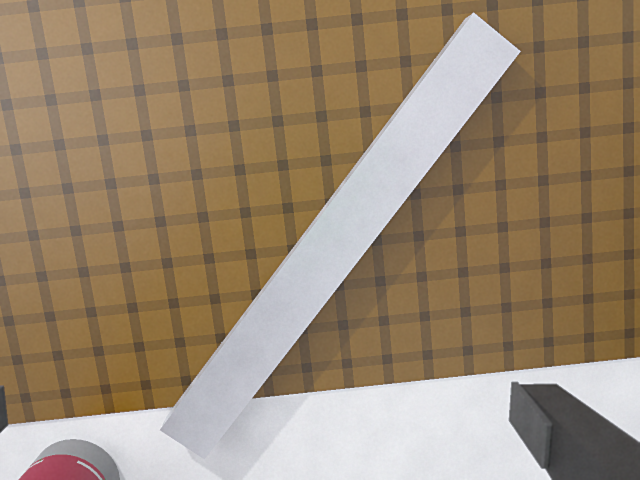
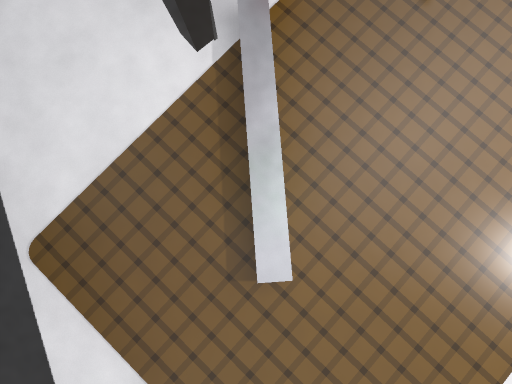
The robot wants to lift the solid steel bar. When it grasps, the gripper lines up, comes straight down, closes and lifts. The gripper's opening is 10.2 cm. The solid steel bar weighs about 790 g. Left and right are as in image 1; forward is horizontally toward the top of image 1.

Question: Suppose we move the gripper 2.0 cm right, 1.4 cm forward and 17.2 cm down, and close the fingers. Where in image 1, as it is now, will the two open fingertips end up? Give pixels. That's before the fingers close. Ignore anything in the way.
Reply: [226, 213] and [433, 213]

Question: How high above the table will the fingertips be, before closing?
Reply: 0.5 cm

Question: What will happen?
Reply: It swings in the fingers, since they grip too far from its center of mass.

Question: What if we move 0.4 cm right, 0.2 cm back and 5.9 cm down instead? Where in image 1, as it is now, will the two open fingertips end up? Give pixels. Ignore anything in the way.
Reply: [122, 318] and [458, 316]

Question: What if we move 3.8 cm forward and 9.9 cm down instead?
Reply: [137, 176] and [421, 176]

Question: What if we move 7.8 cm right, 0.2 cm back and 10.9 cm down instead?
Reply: [352, 278] and [610, 276]
